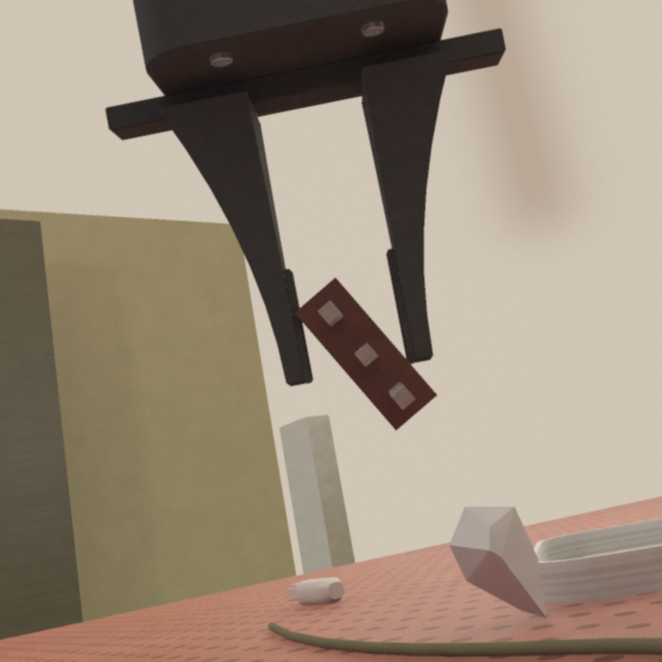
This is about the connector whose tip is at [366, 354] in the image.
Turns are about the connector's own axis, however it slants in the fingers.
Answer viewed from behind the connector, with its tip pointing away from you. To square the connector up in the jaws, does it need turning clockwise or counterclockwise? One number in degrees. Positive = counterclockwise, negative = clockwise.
30
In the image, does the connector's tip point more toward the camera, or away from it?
Toward
